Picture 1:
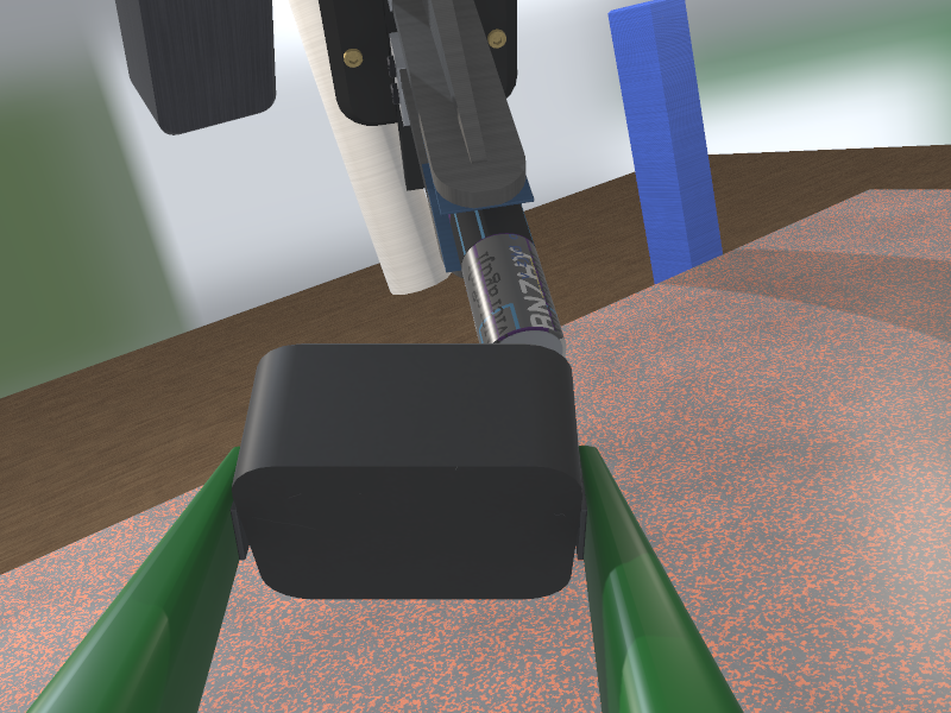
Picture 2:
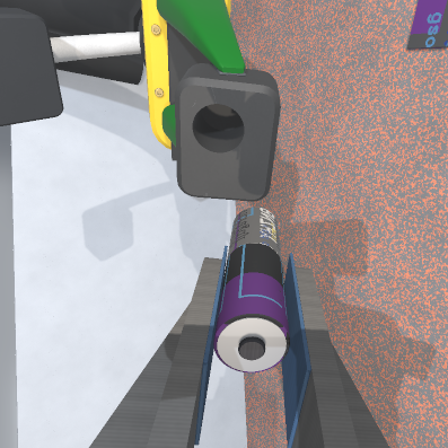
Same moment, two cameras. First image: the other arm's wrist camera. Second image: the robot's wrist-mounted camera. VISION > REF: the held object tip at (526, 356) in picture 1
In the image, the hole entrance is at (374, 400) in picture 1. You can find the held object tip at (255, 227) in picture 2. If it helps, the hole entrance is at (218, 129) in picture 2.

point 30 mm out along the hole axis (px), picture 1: (388, 258)
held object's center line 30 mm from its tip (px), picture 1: (492, 237)
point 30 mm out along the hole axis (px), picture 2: (208, 173)
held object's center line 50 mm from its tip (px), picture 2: (251, 345)
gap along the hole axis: 20.8 mm
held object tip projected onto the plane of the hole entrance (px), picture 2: (255, 193)
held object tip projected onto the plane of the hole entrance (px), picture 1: (530, 457)
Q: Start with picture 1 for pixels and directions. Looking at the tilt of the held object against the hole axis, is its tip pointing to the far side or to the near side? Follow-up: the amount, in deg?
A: far side, 1°
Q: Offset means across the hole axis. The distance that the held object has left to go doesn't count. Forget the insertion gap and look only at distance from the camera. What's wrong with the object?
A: Too far from the camera.
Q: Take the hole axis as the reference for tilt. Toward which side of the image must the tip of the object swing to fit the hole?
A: Left
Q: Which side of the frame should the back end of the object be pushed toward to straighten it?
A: Right
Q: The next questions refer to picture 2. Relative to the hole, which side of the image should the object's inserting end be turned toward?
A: Left
